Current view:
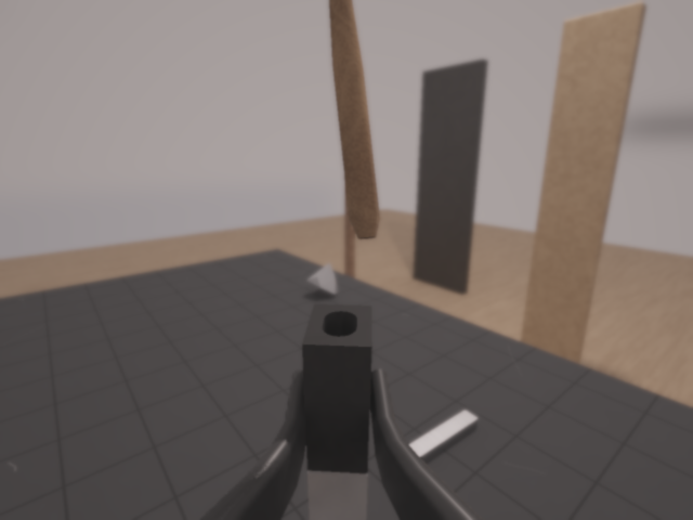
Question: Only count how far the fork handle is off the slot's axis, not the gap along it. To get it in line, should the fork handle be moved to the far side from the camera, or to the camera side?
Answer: To the far side from the camera, 0.8 mm.

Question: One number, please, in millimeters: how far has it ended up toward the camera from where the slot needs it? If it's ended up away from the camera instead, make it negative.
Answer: +0.8 mm

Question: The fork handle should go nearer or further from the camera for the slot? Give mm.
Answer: Further, 0.8 mm.

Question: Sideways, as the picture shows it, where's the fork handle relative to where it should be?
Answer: Too far right

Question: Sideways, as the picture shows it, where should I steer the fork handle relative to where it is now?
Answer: Further left

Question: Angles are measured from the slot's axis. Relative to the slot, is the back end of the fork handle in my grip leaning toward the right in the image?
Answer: No

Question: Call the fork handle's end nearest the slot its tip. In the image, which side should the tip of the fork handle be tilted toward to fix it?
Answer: Left

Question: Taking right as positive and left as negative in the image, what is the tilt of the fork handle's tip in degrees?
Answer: 7°

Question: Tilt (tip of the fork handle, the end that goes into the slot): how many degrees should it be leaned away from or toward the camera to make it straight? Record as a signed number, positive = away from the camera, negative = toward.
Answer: 22°
